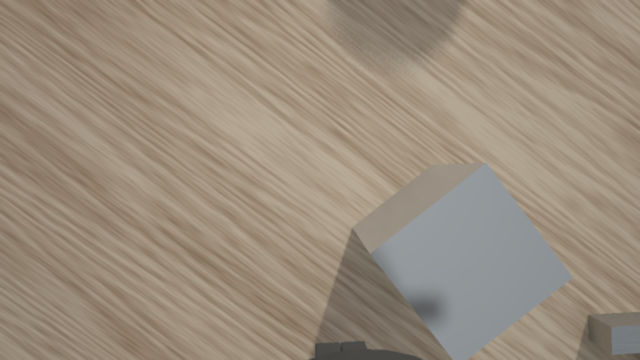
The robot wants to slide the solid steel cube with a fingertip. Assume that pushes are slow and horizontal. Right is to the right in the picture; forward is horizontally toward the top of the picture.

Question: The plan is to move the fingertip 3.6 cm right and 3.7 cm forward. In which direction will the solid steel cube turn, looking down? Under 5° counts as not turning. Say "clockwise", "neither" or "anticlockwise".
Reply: clockwise
